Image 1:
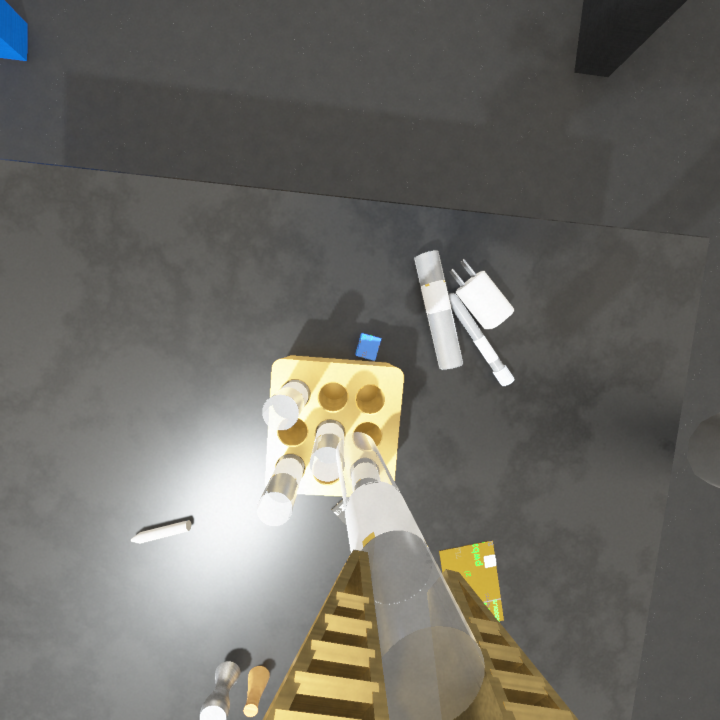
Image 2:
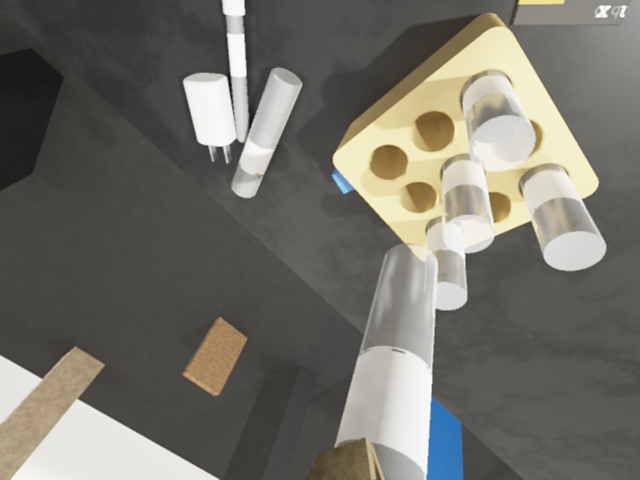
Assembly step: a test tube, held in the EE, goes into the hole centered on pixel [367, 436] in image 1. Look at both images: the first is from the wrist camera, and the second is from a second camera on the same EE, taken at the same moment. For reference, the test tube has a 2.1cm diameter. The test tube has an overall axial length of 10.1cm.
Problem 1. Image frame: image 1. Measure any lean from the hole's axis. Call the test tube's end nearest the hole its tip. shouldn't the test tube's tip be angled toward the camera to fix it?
no

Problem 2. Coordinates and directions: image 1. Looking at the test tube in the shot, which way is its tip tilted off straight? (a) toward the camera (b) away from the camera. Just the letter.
a

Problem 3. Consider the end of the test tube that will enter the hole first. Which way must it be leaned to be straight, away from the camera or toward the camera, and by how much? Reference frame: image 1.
Away from the camera, 3°

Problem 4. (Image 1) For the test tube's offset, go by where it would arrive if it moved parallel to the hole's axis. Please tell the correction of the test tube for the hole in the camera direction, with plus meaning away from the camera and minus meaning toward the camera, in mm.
+21 mm

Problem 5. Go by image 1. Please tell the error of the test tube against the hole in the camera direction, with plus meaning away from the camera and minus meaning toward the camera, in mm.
-21 mm

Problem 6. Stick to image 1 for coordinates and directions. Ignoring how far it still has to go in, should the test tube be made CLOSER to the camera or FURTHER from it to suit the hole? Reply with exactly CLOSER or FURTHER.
FURTHER

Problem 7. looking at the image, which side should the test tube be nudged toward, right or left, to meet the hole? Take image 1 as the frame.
right

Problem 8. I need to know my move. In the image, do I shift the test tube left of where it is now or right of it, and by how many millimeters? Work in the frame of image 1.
Right of it, 9 mm

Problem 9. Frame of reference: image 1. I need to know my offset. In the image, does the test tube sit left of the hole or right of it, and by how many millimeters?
Left of it, 9 mm

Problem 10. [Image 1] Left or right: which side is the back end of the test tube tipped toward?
Right

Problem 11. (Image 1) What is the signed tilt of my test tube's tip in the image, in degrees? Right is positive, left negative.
-4°
